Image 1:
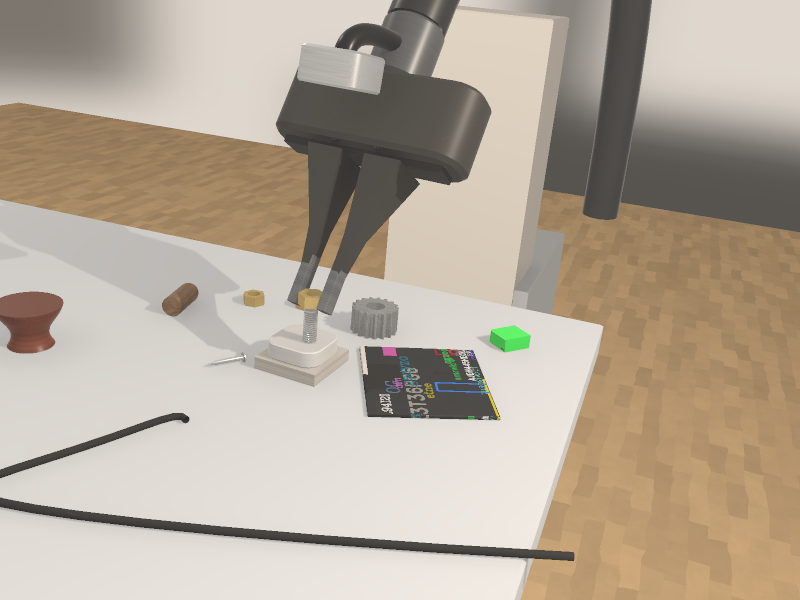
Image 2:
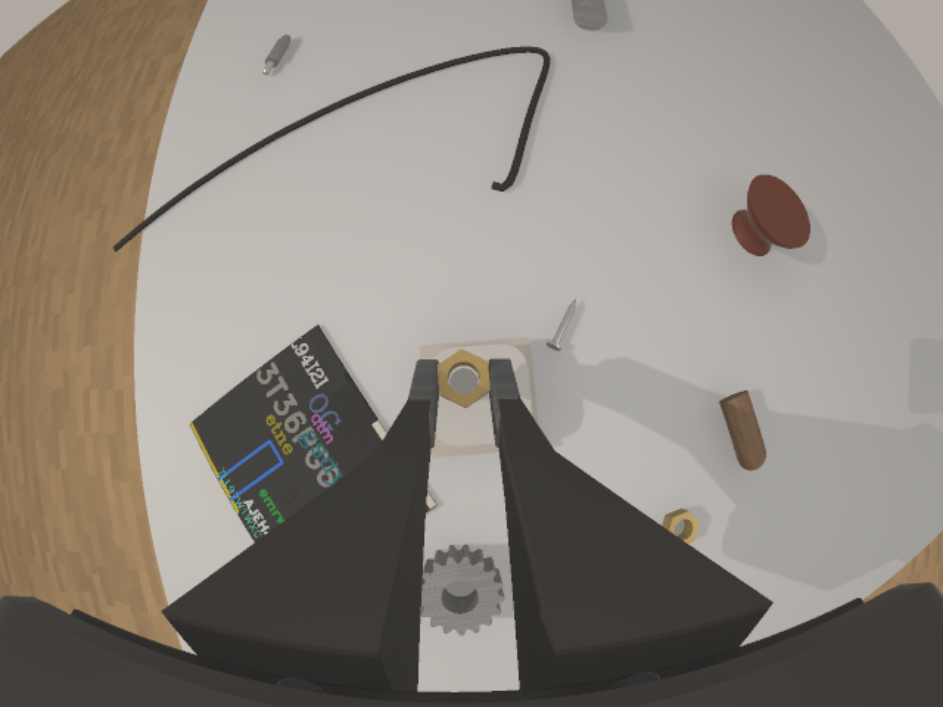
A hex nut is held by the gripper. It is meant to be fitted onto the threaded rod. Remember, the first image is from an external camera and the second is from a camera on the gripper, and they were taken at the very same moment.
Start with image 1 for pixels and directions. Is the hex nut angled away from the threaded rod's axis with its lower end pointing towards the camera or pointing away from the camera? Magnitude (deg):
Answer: 0°
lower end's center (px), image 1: (311, 304)
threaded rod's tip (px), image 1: (311, 309)
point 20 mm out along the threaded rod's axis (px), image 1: (312, 282)
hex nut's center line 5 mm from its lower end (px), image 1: (311, 298)
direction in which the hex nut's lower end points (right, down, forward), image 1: [-0.10, 0.92, 0.38]
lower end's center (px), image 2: (464, 380)
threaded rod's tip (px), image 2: (464, 381)
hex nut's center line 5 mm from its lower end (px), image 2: (463, 378)
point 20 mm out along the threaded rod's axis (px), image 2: (463, 373)
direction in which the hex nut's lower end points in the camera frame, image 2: [0.00, 0.17, 0.98]
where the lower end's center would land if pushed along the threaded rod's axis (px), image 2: (464, 382)
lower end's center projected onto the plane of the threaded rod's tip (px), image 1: (311, 309)
